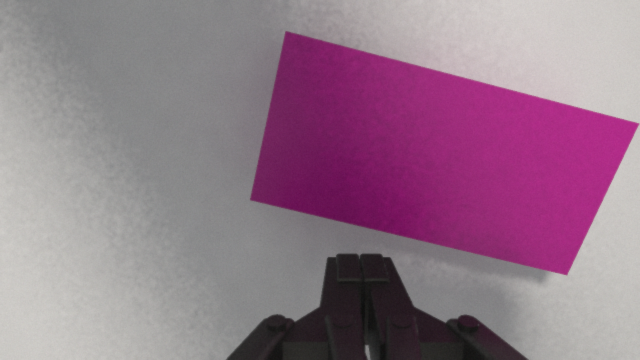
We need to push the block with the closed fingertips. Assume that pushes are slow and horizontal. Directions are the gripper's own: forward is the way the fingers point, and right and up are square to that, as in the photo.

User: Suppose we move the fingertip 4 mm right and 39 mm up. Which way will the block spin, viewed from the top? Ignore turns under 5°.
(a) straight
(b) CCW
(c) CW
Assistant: c
